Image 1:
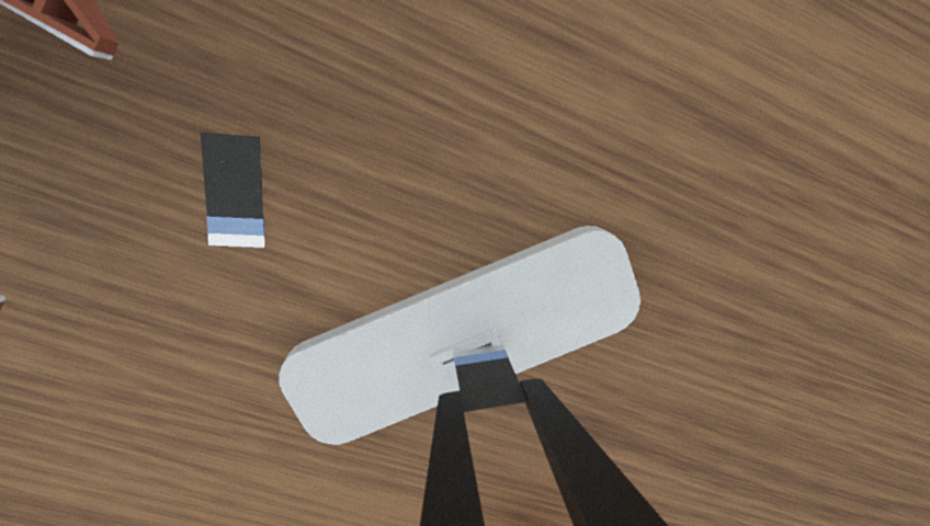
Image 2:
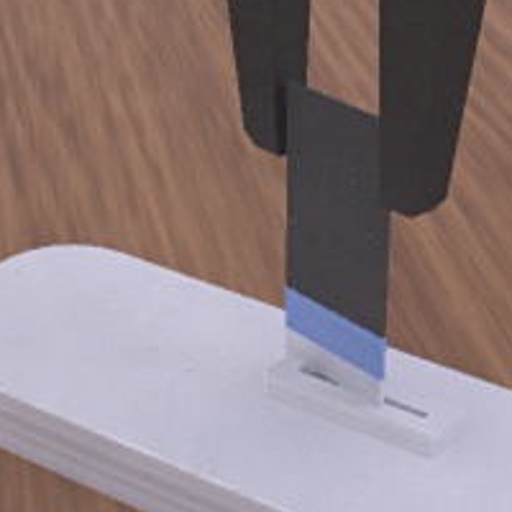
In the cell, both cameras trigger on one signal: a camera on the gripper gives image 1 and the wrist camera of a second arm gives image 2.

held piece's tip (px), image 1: (478, 349)
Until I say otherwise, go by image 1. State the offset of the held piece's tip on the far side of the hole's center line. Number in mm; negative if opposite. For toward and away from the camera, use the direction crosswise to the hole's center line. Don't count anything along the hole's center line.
-1
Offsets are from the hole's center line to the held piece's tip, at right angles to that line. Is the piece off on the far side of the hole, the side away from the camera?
No
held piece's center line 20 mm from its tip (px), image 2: (335, 239)
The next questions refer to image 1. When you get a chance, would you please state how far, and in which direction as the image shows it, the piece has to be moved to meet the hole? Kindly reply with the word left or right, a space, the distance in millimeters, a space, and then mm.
left 4 mm
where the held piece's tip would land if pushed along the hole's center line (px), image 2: (332, 380)
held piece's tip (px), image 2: (332, 378)
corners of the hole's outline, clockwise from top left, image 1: (441, 362), (490, 342), (492, 345), (443, 365)
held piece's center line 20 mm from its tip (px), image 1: (486, 376)
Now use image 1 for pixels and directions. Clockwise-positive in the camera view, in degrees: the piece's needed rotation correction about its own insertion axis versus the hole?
-15°
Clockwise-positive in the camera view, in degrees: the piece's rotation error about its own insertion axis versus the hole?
15°
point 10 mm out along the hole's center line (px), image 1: (469, 367)
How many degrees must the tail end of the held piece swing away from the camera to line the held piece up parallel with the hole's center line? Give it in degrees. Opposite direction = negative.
+1
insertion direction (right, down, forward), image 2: [-0.02, 0.82, 0.57]
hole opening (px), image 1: (467, 354)
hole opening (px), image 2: (362, 390)
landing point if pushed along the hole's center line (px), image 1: (478, 349)
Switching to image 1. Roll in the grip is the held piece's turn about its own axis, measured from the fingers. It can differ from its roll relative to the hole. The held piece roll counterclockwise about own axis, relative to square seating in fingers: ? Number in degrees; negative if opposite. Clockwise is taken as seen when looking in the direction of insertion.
0
